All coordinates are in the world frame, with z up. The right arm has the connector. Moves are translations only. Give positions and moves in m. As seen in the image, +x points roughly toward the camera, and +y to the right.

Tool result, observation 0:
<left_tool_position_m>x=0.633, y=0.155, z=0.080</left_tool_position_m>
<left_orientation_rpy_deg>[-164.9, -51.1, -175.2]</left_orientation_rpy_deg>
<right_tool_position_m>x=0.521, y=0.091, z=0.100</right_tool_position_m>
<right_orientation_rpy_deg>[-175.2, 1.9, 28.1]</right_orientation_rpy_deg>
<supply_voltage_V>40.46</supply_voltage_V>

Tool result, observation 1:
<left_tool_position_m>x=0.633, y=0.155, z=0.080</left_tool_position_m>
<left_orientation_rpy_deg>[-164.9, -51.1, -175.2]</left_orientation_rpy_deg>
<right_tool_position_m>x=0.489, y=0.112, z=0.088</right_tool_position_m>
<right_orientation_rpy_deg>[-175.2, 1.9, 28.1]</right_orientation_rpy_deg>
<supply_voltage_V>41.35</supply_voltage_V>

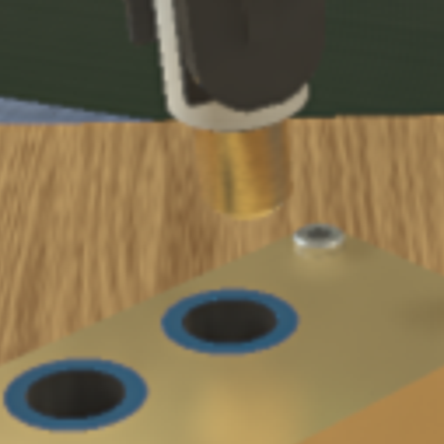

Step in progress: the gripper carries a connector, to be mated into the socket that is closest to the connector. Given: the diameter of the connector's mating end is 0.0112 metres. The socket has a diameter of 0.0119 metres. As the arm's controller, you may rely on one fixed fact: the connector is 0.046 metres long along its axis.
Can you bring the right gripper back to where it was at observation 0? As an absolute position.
x=0.521, y=0.091, z=0.100
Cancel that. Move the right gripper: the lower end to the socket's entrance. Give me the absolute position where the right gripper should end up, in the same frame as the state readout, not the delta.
x=0.496, y=0.110, z=0.076
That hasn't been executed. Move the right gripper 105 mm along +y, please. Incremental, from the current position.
x=0.000, y=0.105, z=0.000
